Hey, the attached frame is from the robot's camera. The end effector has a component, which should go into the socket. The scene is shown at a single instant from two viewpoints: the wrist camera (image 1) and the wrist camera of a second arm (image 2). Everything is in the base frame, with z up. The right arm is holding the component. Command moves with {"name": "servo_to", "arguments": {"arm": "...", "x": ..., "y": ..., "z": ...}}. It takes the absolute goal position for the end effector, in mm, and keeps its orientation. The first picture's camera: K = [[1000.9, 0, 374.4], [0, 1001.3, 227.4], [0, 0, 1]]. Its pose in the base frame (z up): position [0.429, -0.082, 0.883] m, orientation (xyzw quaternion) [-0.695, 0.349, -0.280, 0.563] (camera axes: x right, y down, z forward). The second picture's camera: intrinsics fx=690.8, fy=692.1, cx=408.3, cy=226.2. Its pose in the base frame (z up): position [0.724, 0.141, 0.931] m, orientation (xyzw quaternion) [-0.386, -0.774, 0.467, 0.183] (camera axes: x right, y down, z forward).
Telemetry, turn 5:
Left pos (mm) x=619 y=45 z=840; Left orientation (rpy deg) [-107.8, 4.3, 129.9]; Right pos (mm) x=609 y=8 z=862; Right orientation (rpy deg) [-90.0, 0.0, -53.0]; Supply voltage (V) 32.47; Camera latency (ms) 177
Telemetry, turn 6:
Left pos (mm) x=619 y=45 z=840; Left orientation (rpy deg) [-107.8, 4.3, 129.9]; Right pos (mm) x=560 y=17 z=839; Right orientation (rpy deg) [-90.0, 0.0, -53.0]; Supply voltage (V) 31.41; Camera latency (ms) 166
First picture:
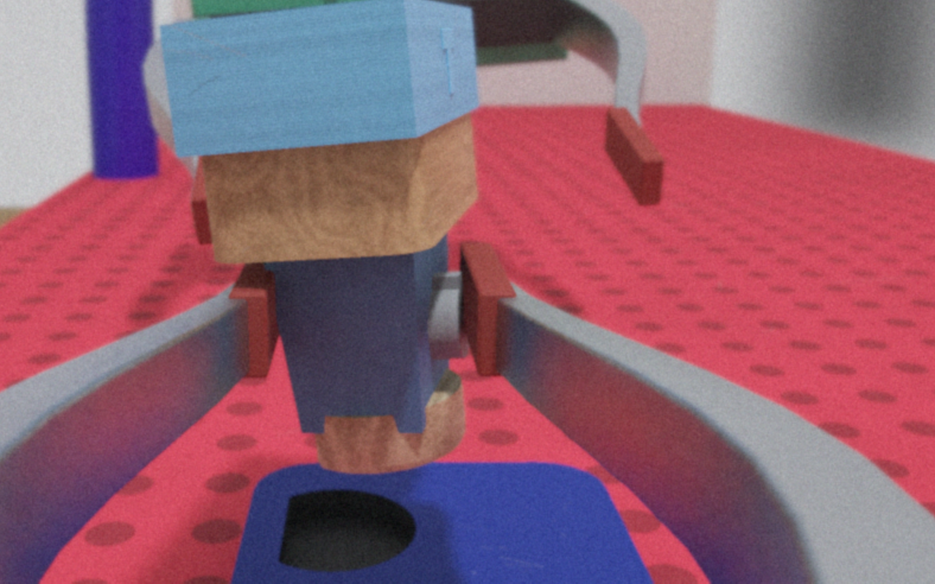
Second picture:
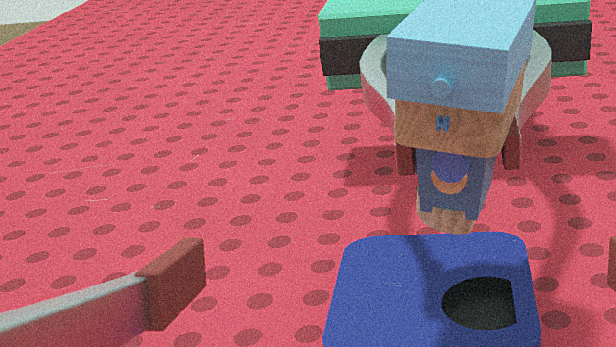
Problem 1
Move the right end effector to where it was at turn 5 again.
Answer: {"name": "servo_to", "arguments": {"arm": "right", "x": 609, "y": 8, "z": 862}}

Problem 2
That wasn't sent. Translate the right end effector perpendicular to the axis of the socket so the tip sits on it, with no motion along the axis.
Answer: {"name": "servo_to", "arguments": {"arm": "right", "x": 569, "y": 35, "z": 839}}
